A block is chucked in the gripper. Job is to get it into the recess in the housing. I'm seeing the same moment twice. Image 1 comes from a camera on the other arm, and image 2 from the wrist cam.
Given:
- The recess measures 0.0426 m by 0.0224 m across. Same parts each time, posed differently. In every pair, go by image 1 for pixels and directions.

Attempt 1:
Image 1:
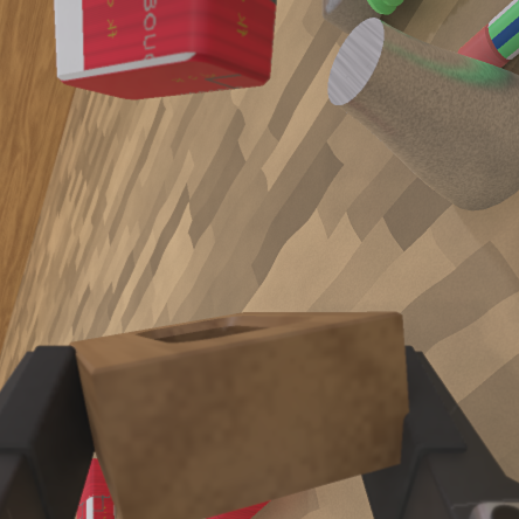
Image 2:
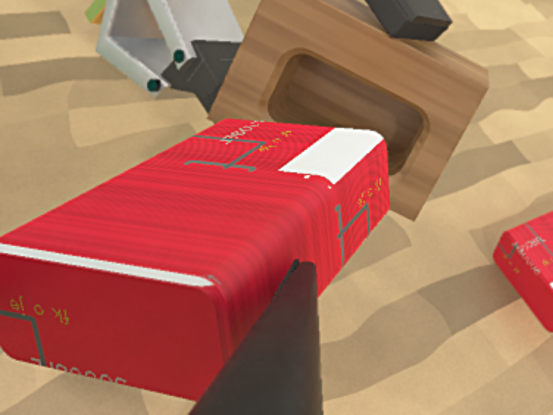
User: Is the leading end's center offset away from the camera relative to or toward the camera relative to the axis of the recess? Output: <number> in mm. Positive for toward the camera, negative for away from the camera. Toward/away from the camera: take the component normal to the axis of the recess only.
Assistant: 1.2

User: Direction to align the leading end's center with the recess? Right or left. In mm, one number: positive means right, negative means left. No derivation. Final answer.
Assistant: 3.1

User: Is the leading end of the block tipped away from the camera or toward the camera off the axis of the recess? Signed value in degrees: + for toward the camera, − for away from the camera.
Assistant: -8.2

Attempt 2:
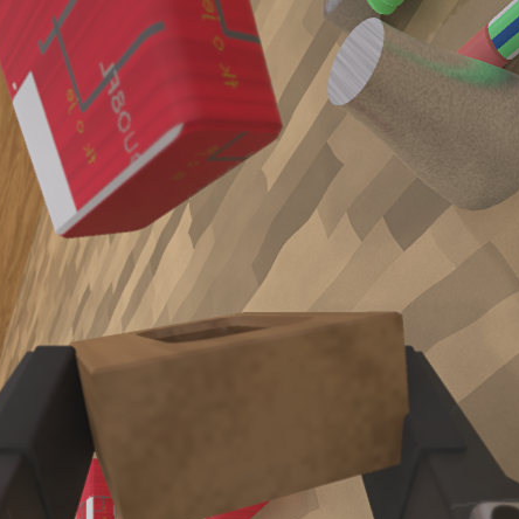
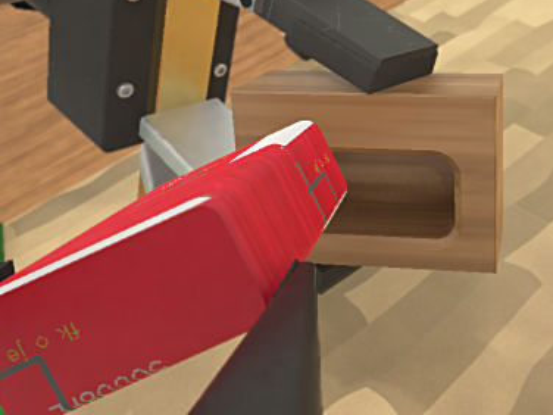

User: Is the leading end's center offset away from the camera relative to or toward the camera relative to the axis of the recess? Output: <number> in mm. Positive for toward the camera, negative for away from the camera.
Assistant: 21.0

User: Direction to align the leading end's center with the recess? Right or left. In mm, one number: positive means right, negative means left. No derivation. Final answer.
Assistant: 5.5

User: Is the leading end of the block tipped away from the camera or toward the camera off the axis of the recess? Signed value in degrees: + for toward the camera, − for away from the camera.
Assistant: 5.9

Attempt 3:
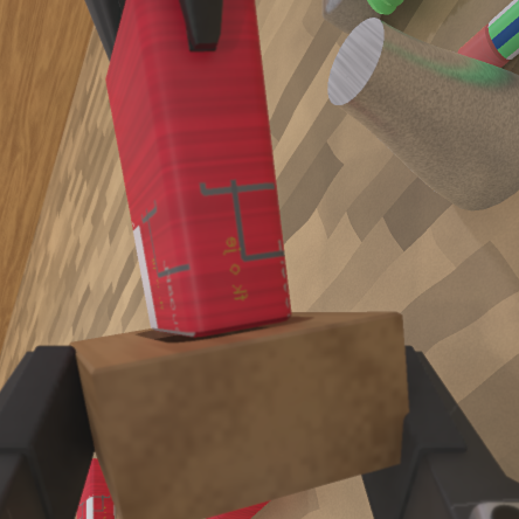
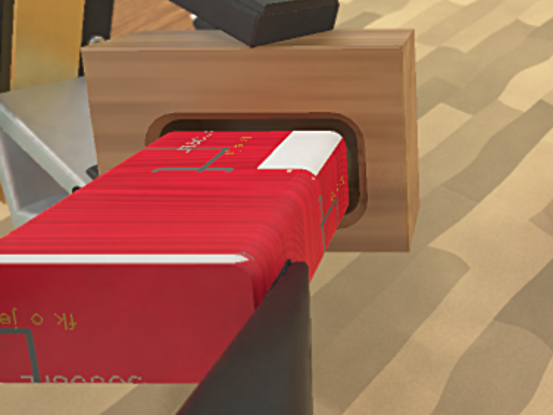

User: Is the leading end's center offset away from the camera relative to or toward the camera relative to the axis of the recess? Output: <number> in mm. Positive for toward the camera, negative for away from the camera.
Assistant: 0.0

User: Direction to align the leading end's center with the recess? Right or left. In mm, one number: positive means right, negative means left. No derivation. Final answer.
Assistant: 0.0

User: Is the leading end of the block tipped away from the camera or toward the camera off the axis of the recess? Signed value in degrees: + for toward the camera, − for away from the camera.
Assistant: 0.0
